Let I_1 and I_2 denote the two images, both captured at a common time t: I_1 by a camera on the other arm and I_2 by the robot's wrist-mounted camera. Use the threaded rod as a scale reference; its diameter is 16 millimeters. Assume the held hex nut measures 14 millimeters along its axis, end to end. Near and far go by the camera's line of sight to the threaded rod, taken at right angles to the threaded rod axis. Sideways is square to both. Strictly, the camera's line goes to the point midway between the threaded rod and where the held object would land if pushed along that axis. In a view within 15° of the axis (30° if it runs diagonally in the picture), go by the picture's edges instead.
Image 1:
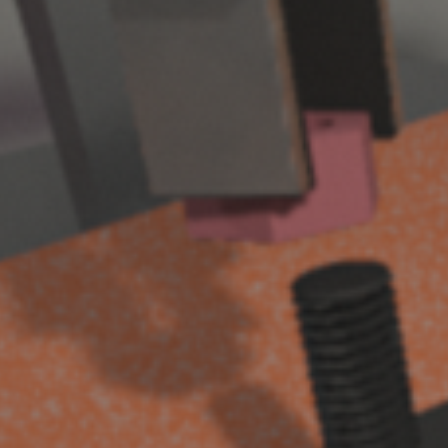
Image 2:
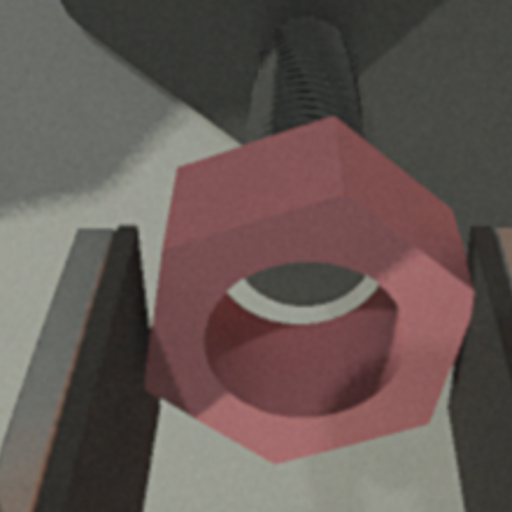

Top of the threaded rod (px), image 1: (340, 275)
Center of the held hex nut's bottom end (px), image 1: (290, 217)
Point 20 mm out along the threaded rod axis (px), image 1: (316, 149)
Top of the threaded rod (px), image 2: (303, 252)
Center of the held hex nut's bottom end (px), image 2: (301, 253)
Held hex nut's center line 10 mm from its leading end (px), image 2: (304, 318)
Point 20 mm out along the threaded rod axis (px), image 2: (300, 375)
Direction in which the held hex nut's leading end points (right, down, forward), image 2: [-0.03, -0.50, 0.87]
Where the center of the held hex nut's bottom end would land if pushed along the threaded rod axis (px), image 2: (302, 202)
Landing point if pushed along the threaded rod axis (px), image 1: (302, 276)
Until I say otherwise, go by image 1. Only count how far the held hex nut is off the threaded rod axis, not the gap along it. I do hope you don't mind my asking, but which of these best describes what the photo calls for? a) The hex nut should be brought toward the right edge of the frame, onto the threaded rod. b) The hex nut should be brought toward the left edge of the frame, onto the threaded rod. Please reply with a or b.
a
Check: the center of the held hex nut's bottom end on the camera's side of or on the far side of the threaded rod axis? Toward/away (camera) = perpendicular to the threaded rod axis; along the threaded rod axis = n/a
Far side
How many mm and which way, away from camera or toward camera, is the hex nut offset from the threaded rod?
2.9 mm away from the camera.
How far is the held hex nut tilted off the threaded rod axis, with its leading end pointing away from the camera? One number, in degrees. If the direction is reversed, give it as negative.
-2
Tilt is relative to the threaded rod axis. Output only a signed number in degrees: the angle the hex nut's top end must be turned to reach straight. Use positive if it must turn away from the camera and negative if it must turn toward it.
-2
